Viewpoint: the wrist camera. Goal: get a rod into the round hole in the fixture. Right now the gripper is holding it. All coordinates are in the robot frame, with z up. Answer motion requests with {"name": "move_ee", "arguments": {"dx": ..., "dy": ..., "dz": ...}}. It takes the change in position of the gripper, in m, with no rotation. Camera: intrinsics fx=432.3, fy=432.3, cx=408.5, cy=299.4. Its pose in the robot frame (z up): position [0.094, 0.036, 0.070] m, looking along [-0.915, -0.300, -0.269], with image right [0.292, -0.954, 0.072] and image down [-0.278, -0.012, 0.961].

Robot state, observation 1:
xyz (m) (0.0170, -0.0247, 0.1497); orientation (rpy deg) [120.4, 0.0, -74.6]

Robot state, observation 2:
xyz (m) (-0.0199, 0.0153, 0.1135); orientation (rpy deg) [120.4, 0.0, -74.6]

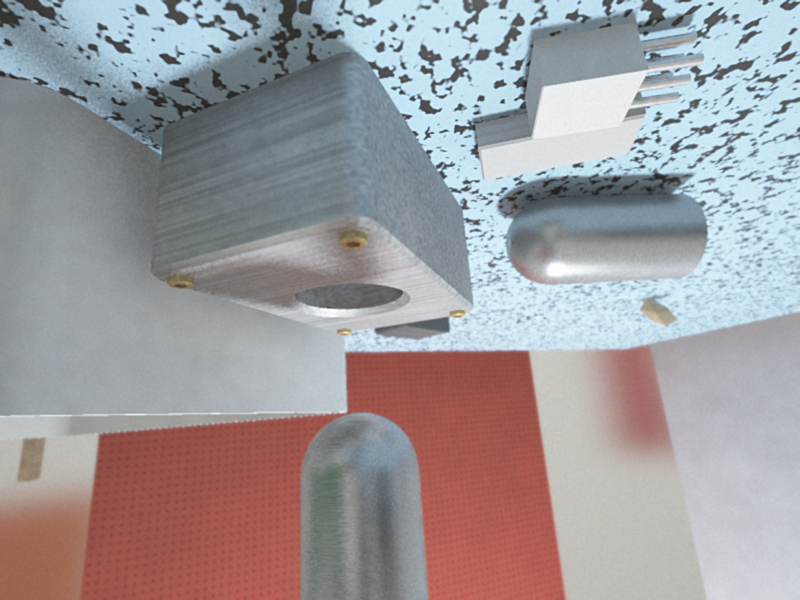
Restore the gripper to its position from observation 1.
{"name": "move_ee", "arguments": {"dx": 0.0369, "dy": -0.0400, "dz": 0.0362}}
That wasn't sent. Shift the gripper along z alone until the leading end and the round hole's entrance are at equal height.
{"name": "move_ee", "arguments": {"dx": 0.0000, "dy": 0.0000, "dz": -0.0308}}
